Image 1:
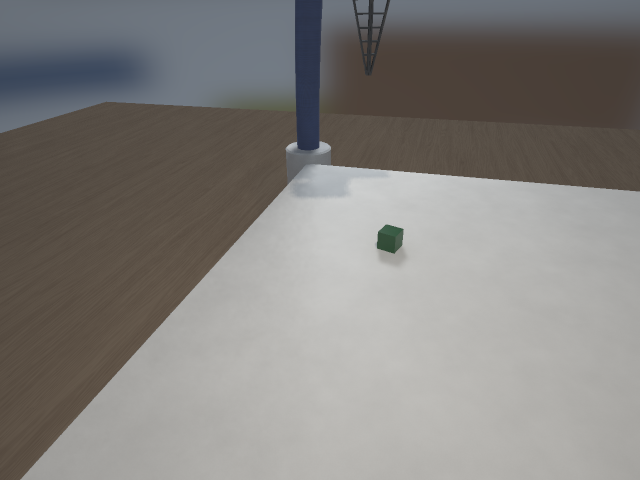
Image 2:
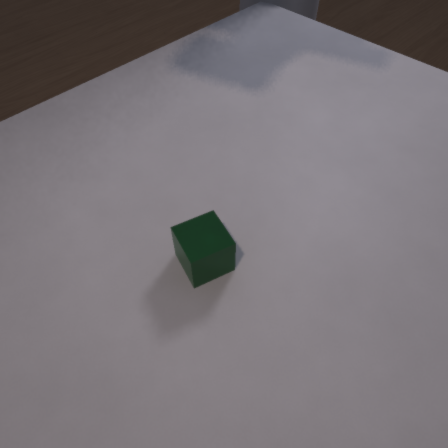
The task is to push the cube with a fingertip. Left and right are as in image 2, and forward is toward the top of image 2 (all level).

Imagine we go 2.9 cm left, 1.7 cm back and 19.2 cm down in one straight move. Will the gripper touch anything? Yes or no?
No
